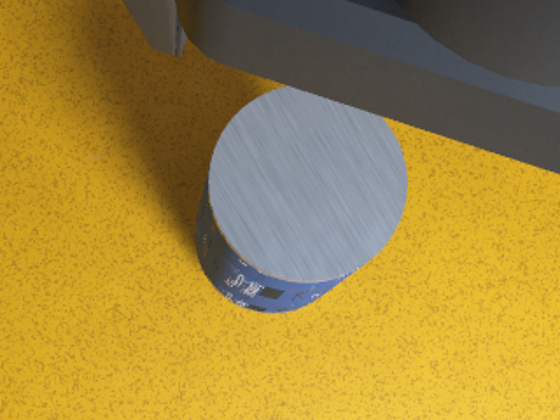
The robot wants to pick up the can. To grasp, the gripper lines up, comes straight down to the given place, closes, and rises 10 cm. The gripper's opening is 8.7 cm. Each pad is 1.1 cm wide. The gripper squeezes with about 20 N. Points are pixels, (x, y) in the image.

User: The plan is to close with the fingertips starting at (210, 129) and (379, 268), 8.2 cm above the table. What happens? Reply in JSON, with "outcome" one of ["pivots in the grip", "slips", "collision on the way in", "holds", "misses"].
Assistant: {"outcome": "holds"}
